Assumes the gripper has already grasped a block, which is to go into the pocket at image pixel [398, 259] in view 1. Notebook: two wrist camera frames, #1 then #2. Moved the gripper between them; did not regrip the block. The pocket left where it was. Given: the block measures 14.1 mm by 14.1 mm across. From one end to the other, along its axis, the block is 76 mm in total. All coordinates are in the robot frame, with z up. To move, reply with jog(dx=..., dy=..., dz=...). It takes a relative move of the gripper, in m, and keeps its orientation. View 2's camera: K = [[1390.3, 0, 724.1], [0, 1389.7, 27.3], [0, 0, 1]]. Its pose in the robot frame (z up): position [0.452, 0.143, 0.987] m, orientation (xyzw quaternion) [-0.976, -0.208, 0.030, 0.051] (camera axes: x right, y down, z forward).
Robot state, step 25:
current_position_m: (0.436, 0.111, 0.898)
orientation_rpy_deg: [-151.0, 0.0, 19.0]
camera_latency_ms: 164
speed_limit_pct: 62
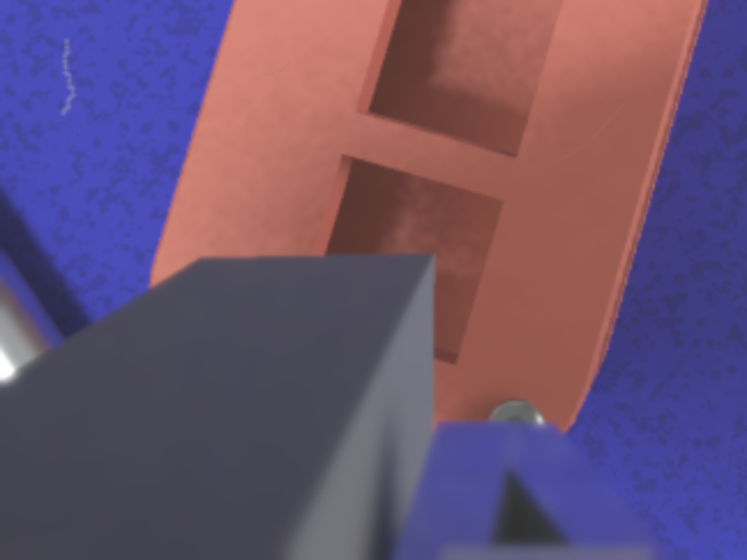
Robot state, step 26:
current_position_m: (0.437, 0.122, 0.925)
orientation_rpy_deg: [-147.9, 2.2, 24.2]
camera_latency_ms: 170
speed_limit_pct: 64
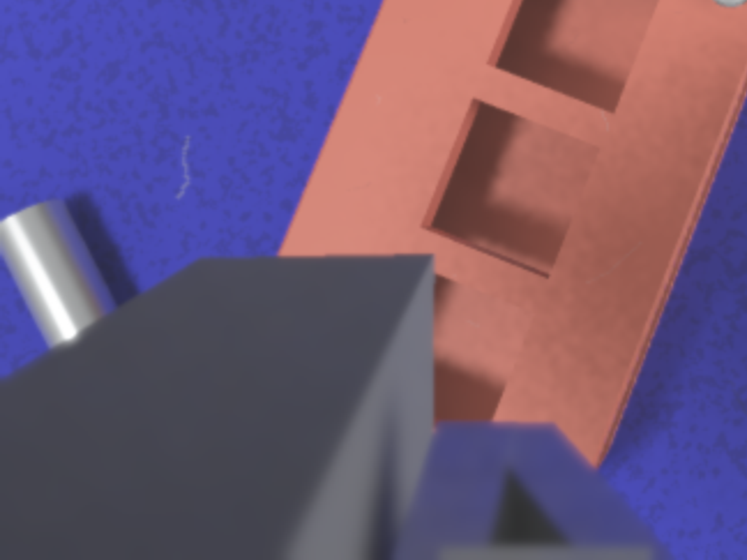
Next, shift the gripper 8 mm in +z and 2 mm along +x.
jog(dx=0.002, dy=0.000, dz=0.008)
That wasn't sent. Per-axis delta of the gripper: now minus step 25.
(0.001, 0.011, 0.027)
